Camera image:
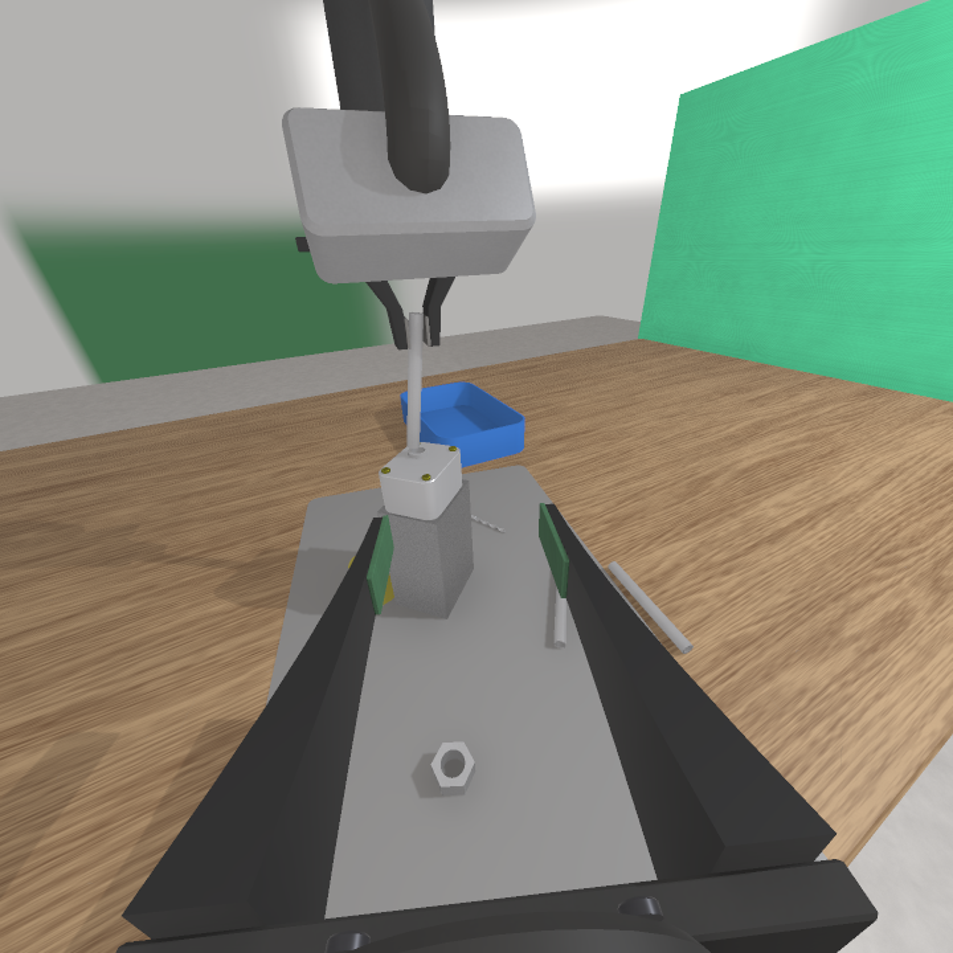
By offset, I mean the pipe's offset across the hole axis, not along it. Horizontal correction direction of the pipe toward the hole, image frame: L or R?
R
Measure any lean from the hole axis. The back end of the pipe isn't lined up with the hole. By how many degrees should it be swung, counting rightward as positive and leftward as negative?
-8°
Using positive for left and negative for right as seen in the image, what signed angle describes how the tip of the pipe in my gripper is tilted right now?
8°
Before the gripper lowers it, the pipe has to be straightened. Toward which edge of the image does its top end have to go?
Left
